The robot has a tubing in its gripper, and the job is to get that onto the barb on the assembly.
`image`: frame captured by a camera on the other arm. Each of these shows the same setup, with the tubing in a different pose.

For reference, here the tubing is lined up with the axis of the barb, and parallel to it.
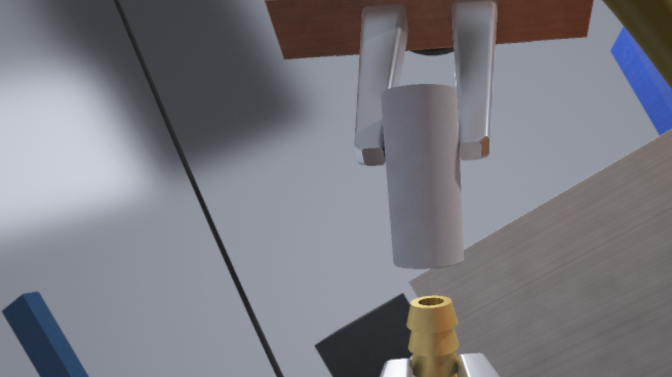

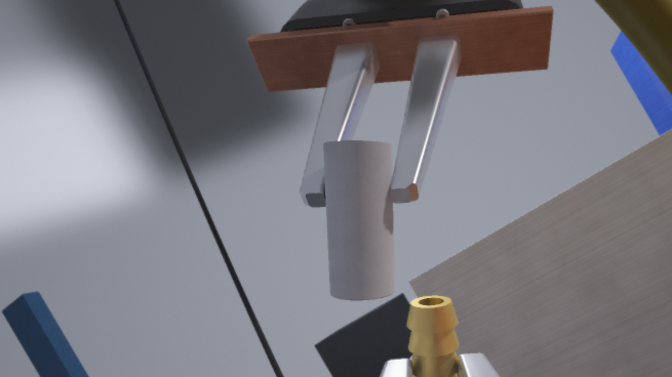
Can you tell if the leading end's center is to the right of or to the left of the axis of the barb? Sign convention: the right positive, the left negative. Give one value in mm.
-15.5
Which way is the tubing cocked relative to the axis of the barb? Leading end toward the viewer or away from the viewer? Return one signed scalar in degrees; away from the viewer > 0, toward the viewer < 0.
-2
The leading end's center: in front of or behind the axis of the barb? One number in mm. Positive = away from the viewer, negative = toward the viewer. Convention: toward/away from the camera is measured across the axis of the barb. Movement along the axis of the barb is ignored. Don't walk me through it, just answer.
10.1
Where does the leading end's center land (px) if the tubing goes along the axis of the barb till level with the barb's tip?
[363, 295]

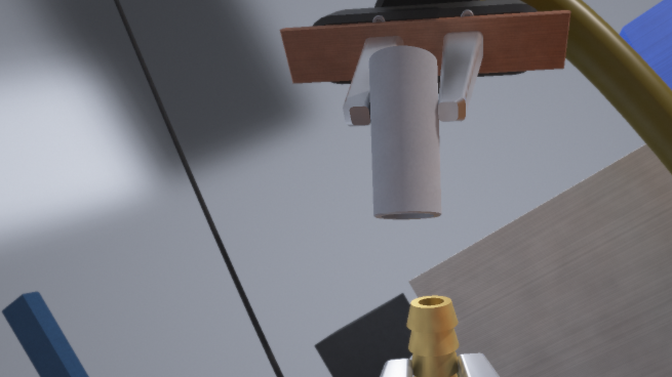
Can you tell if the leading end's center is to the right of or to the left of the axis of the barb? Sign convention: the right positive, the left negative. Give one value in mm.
-4.0
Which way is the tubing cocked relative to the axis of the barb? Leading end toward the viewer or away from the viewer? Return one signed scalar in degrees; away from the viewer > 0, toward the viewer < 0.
-11
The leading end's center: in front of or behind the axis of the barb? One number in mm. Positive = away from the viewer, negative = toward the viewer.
6.0
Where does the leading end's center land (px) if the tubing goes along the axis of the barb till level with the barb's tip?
[413, 295]

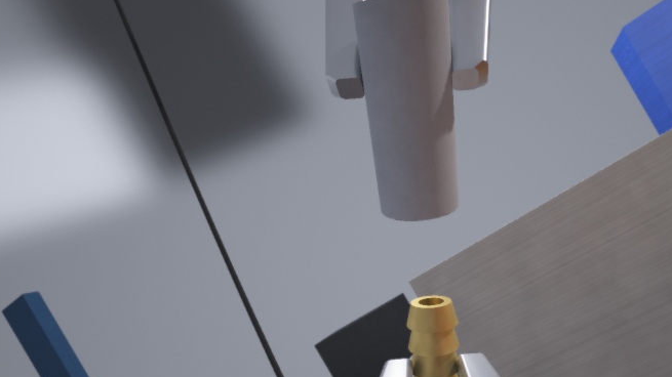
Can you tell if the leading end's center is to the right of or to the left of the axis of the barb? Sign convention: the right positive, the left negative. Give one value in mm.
-1.1
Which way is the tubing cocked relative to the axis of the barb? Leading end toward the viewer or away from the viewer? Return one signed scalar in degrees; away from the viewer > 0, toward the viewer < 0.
15
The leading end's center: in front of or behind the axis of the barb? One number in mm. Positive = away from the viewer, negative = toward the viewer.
-5.7
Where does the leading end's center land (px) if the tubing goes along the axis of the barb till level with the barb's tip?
[426, 309]

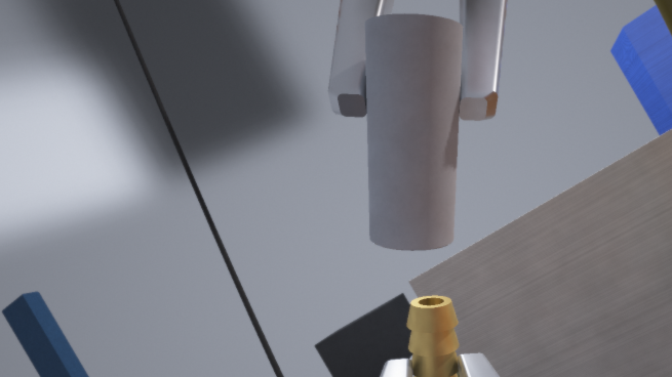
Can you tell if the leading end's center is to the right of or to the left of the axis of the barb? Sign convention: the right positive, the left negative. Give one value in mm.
-3.1
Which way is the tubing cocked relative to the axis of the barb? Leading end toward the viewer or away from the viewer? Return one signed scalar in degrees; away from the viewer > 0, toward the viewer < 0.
7
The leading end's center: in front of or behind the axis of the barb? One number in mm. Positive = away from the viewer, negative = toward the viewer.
-12.5
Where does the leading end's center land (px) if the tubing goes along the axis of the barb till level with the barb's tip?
[417, 321]

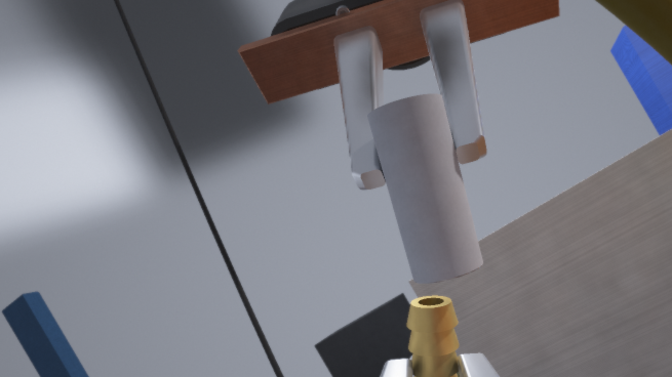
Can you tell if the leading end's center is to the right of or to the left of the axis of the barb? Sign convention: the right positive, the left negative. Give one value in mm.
4.1
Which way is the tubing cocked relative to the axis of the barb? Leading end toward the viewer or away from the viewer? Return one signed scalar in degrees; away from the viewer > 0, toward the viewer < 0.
-1
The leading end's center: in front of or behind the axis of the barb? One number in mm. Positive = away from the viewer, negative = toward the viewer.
-2.1
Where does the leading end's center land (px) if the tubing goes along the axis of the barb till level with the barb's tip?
[450, 303]

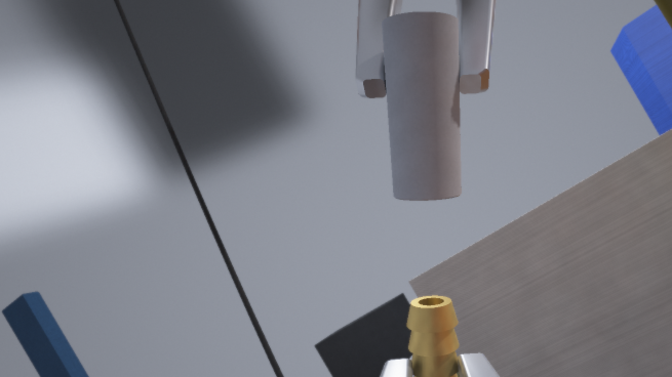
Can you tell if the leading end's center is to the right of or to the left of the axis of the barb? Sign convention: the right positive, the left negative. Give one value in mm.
0.6
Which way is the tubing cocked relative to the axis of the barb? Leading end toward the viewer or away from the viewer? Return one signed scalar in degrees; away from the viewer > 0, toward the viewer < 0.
6
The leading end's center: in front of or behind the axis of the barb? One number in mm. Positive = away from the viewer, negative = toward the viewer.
6.2
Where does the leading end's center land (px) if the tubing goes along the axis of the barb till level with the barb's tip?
[433, 293]

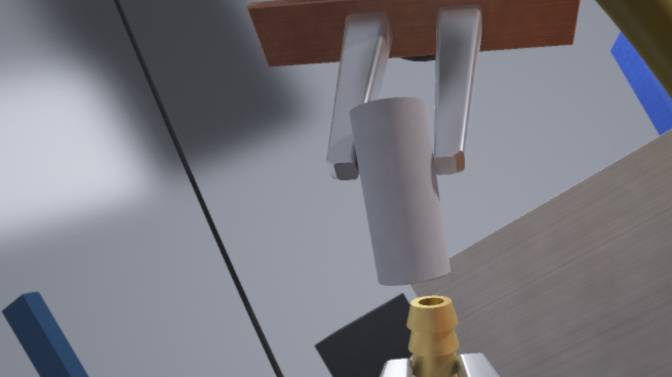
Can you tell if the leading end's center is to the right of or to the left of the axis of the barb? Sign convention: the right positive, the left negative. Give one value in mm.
-3.2
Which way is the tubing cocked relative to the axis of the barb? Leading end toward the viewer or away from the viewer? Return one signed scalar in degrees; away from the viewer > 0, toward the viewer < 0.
-4
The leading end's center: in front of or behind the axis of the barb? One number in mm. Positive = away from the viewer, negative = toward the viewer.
-2.9
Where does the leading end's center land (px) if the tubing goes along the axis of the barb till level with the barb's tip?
[416, 306]
